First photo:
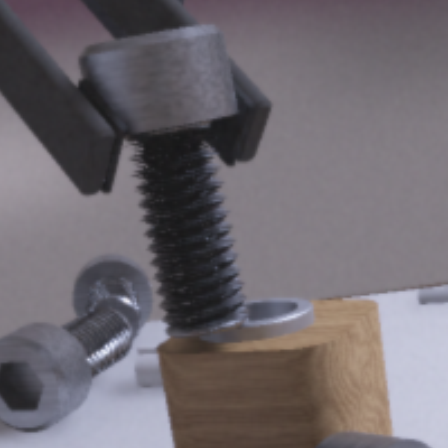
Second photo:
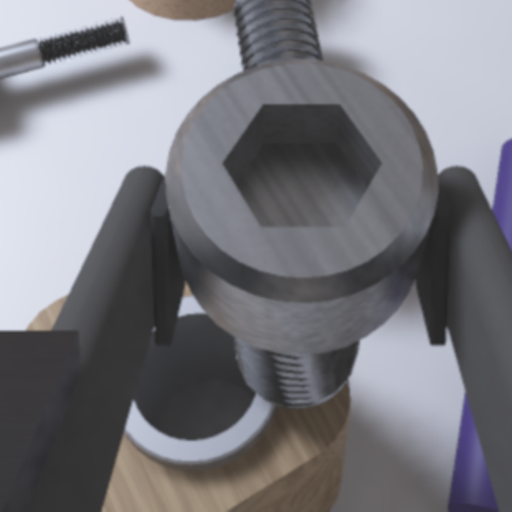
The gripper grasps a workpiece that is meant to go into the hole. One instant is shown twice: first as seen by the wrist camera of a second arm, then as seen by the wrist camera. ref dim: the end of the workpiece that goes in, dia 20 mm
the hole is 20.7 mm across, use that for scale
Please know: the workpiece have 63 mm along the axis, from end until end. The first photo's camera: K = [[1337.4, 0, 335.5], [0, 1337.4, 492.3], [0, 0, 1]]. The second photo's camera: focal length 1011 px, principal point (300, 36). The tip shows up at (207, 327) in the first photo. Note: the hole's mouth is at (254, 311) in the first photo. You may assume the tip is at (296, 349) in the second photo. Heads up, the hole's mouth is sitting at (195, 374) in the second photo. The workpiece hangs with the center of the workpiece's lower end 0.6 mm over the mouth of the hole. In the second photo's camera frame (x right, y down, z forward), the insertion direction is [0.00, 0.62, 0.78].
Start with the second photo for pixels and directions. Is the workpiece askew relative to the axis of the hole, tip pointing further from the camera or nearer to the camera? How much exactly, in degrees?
Further, 3 degrees
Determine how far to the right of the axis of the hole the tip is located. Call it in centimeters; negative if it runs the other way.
1.7
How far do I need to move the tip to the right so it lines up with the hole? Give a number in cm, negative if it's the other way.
-1.7
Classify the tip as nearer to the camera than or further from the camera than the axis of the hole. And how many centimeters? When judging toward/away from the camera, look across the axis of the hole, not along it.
Further, 0.1 cm
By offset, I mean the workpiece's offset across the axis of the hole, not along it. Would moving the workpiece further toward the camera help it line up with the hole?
Yes
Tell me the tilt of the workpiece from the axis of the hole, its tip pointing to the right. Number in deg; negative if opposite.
0
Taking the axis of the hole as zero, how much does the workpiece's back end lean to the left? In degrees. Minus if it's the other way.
0
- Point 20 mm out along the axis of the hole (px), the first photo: (241, 225)
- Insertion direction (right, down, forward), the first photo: [0.12, 0.93, 0.34]
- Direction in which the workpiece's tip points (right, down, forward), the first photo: [0.17, 0.94, 0.31]
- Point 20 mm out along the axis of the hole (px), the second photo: (184, 324)
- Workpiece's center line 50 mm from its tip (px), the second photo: (300, 213)
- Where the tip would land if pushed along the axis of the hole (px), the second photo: (296, 351)
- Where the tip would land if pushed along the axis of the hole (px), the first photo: (208, 329)
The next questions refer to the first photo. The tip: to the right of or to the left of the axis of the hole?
Left
